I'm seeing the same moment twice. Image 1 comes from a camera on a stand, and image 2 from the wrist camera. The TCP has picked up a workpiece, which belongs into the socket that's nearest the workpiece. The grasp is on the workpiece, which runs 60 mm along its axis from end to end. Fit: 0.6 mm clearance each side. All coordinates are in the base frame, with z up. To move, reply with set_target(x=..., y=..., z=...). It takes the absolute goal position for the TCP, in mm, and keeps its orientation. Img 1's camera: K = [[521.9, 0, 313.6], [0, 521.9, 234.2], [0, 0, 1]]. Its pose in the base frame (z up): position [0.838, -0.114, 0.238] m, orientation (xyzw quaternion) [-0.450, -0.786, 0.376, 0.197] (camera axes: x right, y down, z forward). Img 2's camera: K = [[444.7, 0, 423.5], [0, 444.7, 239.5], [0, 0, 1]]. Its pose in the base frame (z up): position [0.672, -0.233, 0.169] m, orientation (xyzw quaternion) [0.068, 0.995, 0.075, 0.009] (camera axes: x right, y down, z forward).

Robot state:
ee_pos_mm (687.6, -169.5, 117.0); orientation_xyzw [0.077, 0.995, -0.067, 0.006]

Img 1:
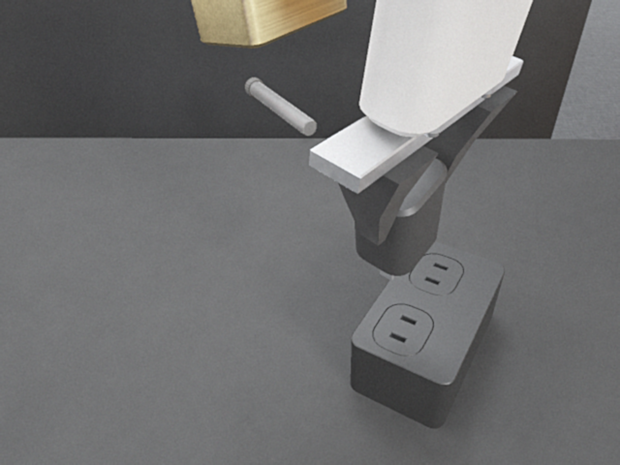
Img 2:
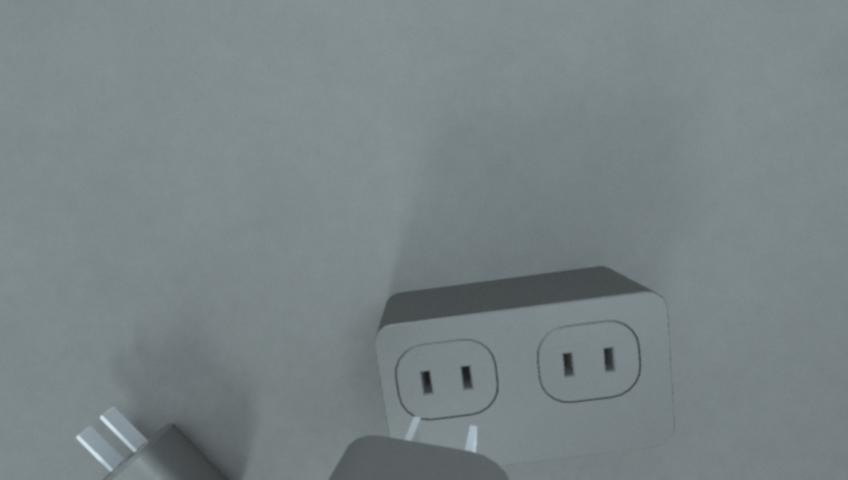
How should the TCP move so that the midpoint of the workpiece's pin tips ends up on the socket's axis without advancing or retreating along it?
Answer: set_target(x=686.5, y=-162.4, z=117.0)
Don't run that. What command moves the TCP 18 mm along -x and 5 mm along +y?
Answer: set_target(x=669.6, y=-164.5, z=117.0)
